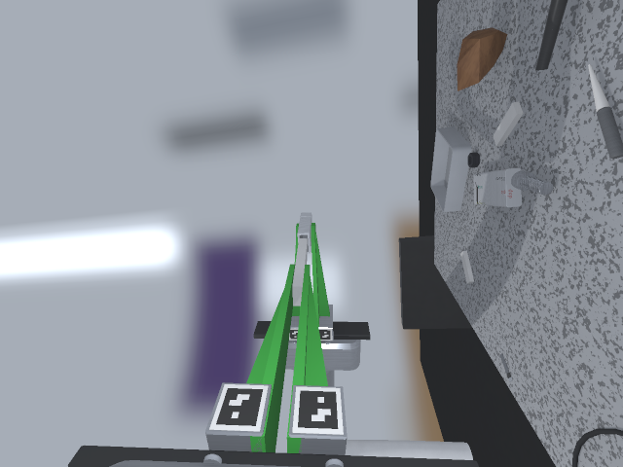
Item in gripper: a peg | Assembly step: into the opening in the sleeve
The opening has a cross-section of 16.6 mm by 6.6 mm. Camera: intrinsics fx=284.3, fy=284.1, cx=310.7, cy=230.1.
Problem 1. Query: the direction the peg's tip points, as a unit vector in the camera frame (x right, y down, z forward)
[0.04, -0.52, 0.86]
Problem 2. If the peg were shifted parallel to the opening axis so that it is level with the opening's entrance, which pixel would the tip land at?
[303, 242]
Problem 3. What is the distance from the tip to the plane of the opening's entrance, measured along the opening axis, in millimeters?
7 mm
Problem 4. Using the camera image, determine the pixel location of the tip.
[303, 247]
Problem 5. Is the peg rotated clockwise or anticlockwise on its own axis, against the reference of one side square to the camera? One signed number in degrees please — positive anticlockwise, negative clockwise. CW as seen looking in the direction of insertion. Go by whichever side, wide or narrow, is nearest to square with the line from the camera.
+6
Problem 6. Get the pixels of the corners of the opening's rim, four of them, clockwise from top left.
[299, 235], [307, 235], [308, 252], [300, 252]
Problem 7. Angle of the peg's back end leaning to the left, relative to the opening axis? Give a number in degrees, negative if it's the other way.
-1
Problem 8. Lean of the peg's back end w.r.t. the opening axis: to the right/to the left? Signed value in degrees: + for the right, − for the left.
+1
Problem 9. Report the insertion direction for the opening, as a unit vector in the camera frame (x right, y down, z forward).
[0.05, -0.53, 0.85]
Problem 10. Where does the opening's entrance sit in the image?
[304, 243]
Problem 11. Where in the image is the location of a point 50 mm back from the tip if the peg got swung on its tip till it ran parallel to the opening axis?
[297, 293]
